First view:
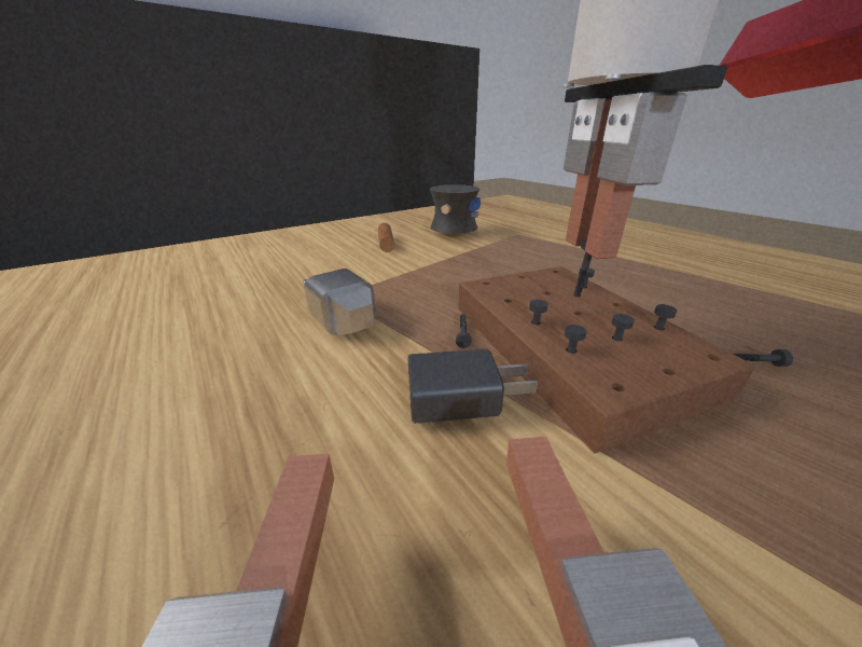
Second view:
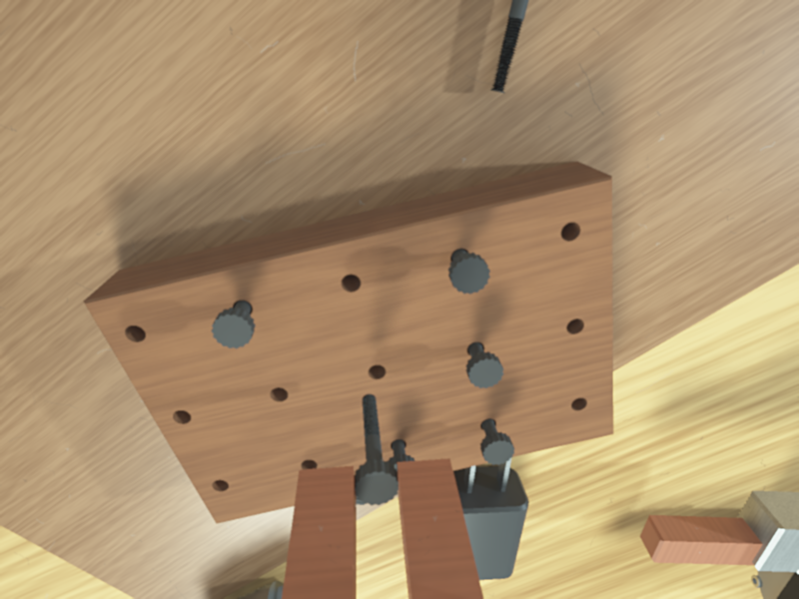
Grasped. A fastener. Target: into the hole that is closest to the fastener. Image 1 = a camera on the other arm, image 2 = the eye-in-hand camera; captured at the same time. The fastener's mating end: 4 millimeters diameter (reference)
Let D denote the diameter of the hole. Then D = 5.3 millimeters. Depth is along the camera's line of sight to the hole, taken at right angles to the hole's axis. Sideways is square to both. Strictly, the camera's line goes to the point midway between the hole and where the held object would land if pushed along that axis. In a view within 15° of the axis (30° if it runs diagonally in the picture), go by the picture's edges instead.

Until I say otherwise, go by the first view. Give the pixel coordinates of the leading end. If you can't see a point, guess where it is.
[576, 295]
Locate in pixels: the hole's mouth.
[578, 313]
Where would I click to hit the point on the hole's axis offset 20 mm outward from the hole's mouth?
[585, 281]
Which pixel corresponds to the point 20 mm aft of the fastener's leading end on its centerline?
[586, 263]
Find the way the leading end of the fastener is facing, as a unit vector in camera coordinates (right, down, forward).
[-0.04, 0.85, 0.53]
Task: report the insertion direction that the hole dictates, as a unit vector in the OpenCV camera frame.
[0.00, 0.86, 0.51]
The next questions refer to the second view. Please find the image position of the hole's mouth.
[377, 372]
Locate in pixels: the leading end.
[368, 399]
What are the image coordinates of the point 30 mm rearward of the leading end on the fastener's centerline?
[376, 483]
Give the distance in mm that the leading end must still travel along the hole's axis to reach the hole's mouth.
10 mm
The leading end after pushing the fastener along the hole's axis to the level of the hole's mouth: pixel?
[367, 377]
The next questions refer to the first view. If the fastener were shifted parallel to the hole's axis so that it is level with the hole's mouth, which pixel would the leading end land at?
[573, 311]
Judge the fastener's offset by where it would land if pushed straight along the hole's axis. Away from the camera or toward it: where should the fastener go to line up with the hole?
Toward it
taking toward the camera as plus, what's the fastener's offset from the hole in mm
-1 mm
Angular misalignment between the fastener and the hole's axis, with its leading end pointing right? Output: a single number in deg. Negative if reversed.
-3
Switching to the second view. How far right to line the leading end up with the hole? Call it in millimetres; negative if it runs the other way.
+3
